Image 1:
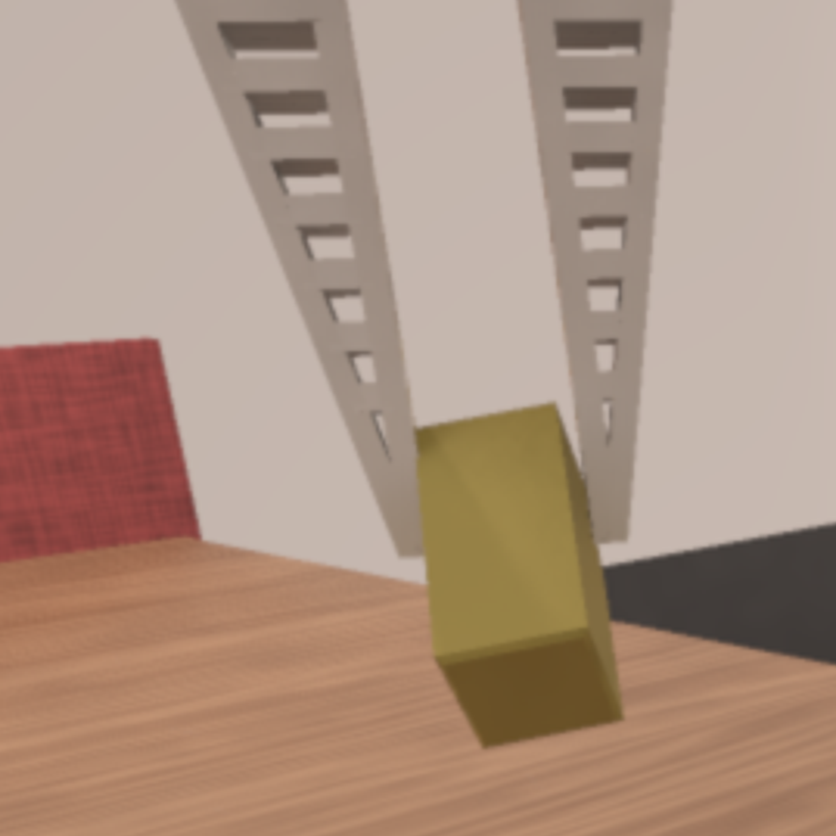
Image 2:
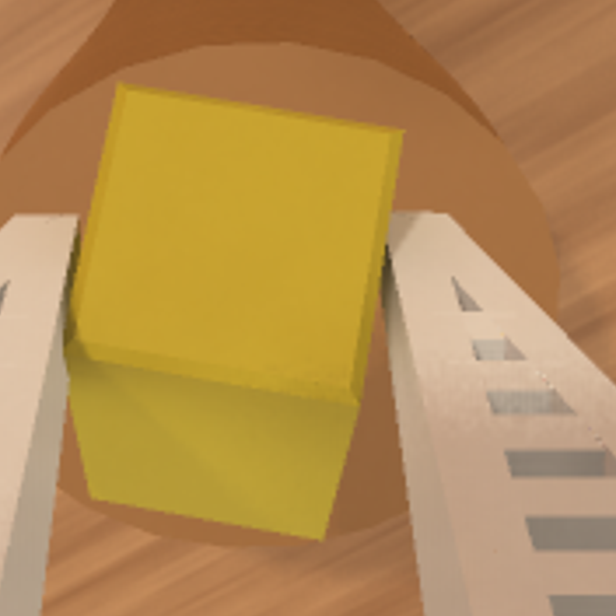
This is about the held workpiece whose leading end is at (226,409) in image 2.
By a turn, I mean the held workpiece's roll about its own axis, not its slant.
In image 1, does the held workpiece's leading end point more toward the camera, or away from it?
toward
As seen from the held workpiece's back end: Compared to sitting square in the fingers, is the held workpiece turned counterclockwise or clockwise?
clockwise
